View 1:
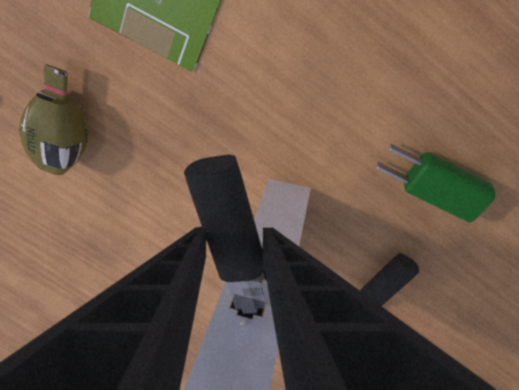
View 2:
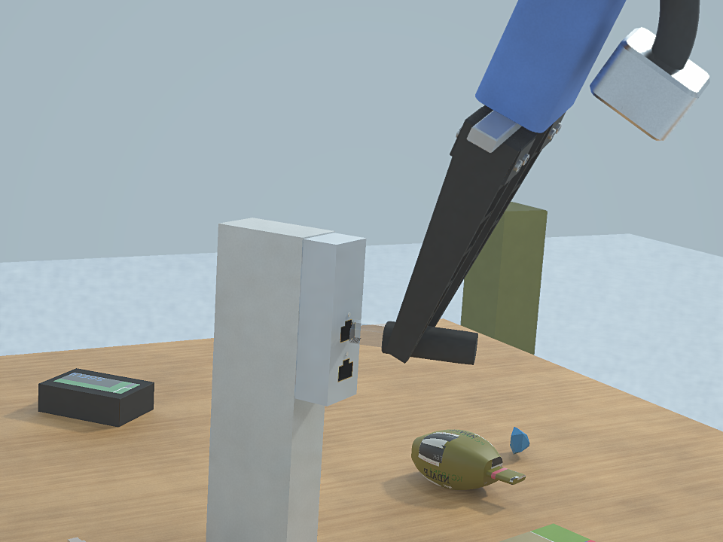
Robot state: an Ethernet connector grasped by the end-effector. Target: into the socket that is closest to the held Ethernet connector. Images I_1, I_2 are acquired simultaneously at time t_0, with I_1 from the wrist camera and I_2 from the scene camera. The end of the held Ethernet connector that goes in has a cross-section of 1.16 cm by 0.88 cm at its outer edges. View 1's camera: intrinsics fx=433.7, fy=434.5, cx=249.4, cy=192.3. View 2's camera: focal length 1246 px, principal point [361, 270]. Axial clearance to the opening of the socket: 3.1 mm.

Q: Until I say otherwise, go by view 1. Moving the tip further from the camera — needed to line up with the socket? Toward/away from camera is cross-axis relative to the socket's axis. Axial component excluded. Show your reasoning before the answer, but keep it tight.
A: View 1: tip at [252, 302], socket at [248, 305]
View 2: tip at [351, 332], socket at [347, 332]
Let g be the gap along the axis, d the offset away from view 1's camera, and s the offset to the right in view 1
s ≈ 1.6 mm
In view 1 it looks 1.2 mm out along the axis: 0.67 g + 0.75 d - 0.01 s = 1.2
In view 2 it looks -0.5 mm across the axis (down is positive): 0.93 d + 0.36 s = -0.5
Solving: g = 3.1 mm, d = -1.2 mm
Final answer: yes
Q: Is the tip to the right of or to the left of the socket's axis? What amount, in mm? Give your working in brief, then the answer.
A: Tip at [252, 302], socket at [248, 305]
Gap along the axis ≈ 3.1 mm
Pushed straight in, it lands at [251, 308]
Its miss has a component of 4.4 px to the right
Scale that way ≈ 2.72 px/mm
Offset = 4.4 / 2.72 = 1.6 mm
Final answer: 1.6 mm right
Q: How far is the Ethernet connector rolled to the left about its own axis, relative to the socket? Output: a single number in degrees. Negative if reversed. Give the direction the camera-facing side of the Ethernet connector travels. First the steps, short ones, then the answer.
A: Across its tip, its midline runs from [237, 303] to [268, 301]
Matched to the socket, that would run from [238, 303] to [268, 302]
So it's rolled about 2° to the right
Final answer: -2
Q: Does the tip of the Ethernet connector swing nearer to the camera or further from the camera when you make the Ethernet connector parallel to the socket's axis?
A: further
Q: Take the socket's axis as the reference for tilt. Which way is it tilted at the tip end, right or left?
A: right
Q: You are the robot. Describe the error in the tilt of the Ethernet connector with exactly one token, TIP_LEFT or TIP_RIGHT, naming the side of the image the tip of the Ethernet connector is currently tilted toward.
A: TIP_RIGHT
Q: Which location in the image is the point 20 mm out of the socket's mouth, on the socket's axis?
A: [255, 265]
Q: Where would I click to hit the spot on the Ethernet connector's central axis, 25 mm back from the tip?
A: [235, 247]
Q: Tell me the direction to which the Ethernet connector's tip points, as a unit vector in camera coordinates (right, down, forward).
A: [0.24, 0.86, 0.45]
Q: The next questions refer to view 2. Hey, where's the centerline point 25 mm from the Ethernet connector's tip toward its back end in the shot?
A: [406, 339]
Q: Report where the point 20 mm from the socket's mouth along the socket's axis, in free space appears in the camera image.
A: [386, 340]
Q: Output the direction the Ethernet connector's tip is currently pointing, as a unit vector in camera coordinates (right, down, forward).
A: [-0.98, -0.12, 0.14]
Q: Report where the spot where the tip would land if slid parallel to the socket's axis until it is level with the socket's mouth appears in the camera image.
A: [346, 331]
